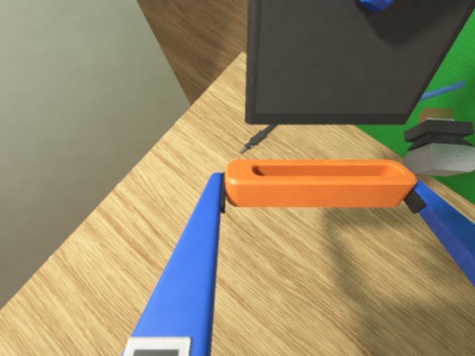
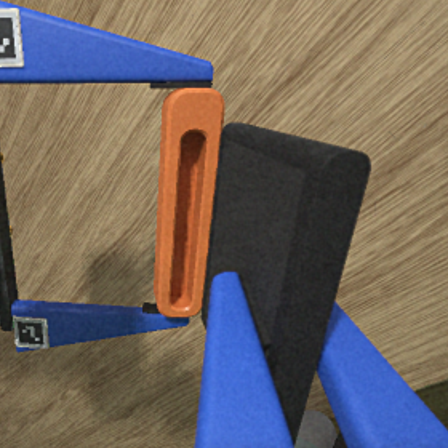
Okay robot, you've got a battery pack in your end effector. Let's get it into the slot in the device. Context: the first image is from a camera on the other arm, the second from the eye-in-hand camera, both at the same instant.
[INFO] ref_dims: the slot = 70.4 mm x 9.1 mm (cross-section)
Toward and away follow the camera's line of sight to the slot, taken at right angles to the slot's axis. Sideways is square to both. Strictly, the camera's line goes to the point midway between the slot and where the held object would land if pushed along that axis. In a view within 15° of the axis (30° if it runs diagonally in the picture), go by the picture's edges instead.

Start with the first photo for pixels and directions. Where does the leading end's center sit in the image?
(323, 121)
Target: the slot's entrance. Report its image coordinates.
(326, 169)
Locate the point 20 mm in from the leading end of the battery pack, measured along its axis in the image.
(339, 69)
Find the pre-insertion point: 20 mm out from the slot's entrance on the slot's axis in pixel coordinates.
(341, 129)
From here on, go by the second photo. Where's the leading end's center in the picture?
(221, 234)
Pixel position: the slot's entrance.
(187, 229)
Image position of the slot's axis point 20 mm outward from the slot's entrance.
(198, 248)
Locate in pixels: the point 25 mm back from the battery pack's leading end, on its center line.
(245, 263)
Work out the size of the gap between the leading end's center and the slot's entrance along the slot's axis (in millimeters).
21
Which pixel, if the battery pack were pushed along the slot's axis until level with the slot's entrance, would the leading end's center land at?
(207, 216)
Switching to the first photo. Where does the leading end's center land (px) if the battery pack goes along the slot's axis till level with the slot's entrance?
(311, 160)
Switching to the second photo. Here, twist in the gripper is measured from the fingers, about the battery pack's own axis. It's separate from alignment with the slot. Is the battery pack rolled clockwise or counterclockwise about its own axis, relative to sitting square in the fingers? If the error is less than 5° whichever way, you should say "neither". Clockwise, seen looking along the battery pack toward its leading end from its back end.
neither
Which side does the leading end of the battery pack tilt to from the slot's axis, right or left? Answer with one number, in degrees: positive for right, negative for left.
0
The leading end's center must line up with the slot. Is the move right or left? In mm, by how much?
7 mm left
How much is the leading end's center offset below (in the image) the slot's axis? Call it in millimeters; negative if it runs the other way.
-5
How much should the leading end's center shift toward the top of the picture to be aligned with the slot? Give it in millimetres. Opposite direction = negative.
-5
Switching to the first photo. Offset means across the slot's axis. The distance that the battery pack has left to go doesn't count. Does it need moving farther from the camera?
No.
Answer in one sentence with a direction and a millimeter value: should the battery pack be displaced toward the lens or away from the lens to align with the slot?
It should be displaced 4 mm toward the lens.
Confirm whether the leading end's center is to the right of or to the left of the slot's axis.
left
